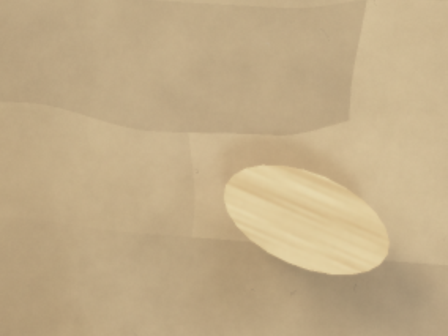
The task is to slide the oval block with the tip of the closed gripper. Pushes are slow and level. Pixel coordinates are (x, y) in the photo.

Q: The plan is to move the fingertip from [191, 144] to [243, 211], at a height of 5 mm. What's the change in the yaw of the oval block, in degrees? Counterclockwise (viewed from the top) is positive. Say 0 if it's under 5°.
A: 23

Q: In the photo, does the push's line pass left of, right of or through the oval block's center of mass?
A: Left of it

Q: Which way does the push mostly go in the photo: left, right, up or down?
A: down
